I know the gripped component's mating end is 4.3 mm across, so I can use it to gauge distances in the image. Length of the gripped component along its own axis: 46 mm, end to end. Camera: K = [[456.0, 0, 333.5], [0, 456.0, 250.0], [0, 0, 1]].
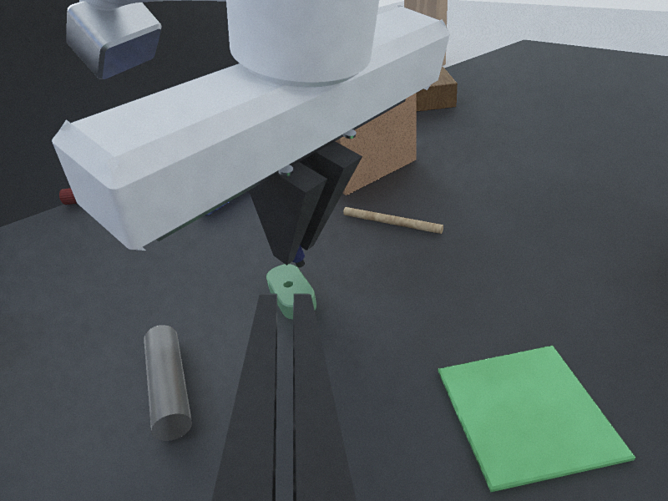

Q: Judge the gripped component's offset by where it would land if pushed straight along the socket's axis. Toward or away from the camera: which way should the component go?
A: Toward the camera

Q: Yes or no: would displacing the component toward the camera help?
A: Yes

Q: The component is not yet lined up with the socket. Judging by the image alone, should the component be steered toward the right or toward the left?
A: Toward the left

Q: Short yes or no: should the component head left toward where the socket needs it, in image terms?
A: Yes

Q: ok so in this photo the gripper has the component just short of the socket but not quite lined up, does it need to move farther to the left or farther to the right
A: farther to the left

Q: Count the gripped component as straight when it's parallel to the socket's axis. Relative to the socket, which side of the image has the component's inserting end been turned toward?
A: Right
